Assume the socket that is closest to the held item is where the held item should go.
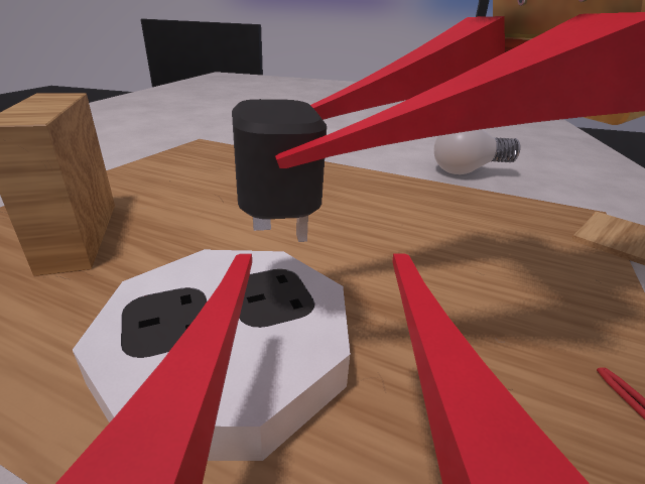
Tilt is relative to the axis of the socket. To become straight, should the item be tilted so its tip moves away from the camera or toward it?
It should be tilted so its tip moves toward the camera.
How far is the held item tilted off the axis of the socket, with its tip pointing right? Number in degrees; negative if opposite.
-1
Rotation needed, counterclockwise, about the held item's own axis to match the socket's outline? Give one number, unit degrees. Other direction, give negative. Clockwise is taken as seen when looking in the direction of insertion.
+11
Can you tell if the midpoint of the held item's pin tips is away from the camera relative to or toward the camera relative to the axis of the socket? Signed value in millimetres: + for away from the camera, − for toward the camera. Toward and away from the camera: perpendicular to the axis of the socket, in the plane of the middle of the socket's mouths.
+7
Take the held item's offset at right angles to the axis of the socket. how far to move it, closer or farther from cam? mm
closer, 7 mm
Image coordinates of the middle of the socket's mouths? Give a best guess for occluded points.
(270, 295)
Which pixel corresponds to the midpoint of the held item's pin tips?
(277, 227)
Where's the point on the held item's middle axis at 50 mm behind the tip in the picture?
(277, 120)
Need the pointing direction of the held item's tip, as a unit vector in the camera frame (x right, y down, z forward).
[-0.06, 0.84, 0.54]
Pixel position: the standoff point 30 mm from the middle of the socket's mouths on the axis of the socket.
(269, 243)
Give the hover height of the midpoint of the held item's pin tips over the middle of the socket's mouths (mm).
34 mm
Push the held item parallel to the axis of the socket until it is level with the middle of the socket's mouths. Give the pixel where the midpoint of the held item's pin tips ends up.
(279, 286)
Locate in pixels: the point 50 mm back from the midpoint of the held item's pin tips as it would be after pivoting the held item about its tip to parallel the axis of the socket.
(275, 119)
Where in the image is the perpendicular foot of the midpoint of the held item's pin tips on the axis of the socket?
(268, 235)
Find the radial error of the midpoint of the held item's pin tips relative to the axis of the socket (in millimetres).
8 mm
